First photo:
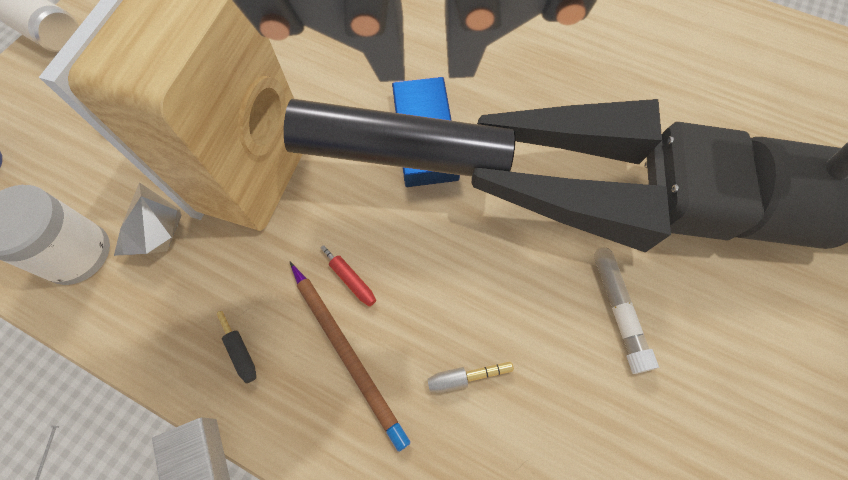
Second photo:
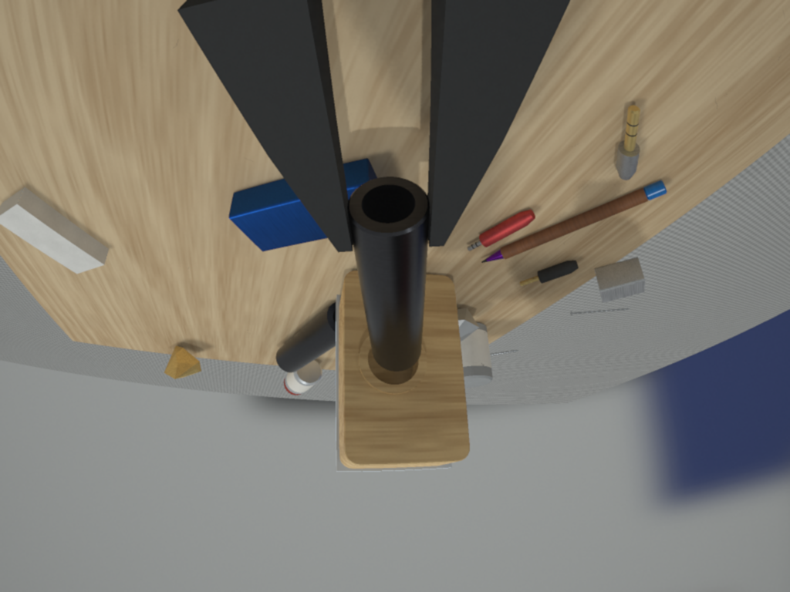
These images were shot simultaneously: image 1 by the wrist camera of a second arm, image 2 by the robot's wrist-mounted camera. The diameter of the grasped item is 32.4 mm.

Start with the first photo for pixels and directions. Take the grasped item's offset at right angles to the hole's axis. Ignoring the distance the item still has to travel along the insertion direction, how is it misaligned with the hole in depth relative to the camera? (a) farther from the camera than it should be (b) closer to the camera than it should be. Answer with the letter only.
a
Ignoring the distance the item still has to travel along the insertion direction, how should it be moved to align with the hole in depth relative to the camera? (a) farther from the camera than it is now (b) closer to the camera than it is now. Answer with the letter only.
b
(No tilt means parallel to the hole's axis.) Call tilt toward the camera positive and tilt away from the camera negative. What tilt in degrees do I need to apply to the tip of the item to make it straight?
-11.5°
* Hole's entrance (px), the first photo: [265, 117]
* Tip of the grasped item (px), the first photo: [291, 125]
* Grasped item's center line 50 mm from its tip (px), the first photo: [372, 136]
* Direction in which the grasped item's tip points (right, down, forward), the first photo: [-0.99, -0.13, -0.05]
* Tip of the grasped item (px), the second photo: [396, 348]
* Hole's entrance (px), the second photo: [393, 359]
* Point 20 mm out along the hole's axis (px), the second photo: [399, 350]
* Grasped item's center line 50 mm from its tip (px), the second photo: [394, 311]
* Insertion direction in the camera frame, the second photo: [-0.19, 0.43, 0.88]
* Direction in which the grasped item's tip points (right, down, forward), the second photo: [0.03, 0.52, 0.85]
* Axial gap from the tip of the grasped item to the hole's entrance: 15.6 mm
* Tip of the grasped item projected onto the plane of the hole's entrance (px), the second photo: [392, 355]
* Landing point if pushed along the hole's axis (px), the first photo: [267, 119]
